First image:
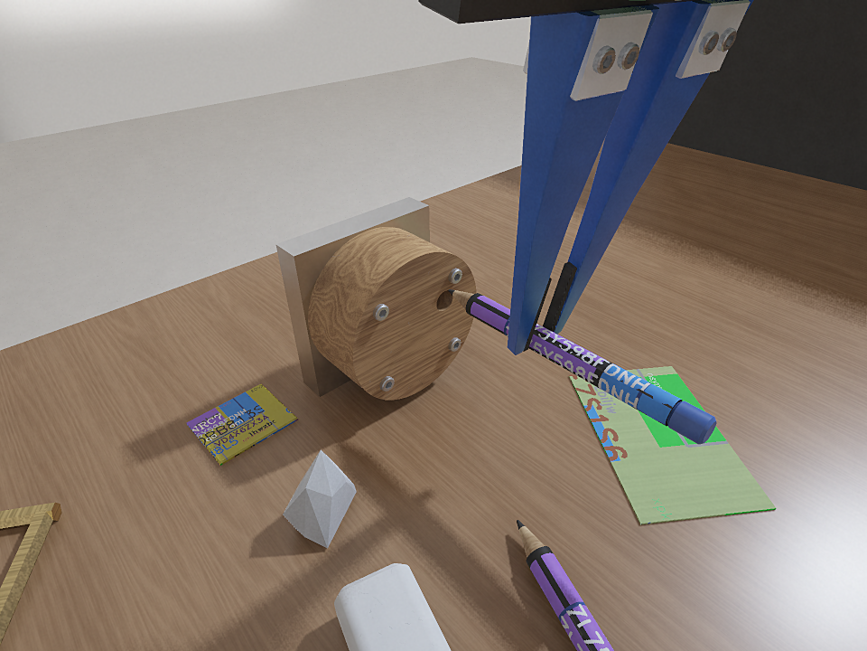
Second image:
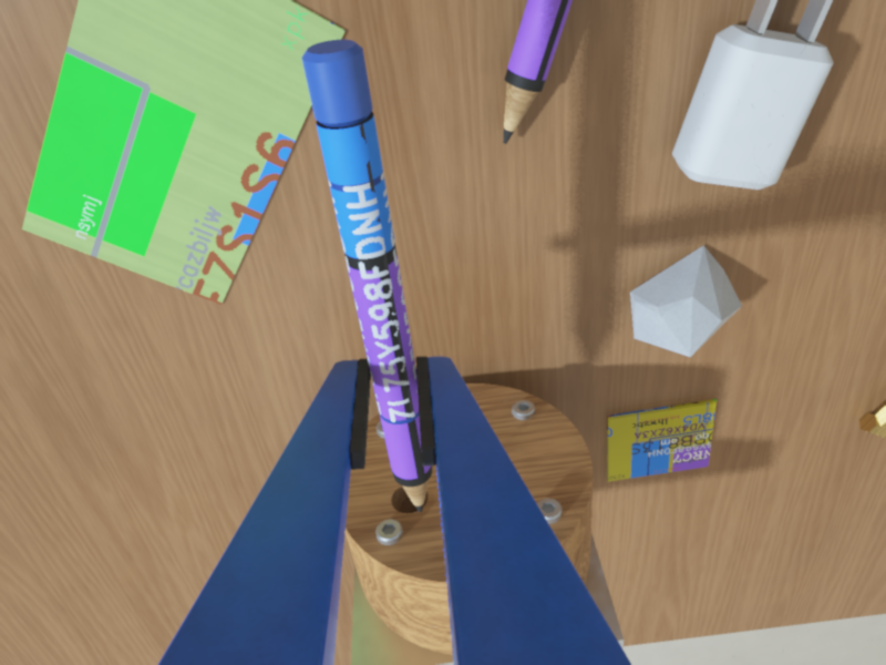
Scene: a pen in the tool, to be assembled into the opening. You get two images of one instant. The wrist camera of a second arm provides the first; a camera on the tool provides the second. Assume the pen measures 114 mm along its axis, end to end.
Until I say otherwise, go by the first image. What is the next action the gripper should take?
Move the pen 4.9 mm down in the image and 8.9 mm away from the camera. Then slide it straight in.
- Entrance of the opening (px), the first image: [444, 300]
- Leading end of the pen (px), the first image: [448, 290]
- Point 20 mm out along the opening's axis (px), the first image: [477, 319]
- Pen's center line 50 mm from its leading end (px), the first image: [541, 340]
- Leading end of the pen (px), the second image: [420, 510]
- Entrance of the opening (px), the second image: [409, 498]
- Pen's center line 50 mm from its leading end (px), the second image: [391, 360]
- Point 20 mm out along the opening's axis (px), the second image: [398, 446]
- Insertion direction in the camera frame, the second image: [0.11, 0.80, 0.59]
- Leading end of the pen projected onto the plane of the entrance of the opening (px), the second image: [423, 525]
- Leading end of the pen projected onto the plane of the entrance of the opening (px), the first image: [439, 285]

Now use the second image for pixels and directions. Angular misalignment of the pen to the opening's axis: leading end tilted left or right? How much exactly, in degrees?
0°

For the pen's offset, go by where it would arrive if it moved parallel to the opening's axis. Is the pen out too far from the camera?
No

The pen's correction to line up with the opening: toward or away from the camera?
Away
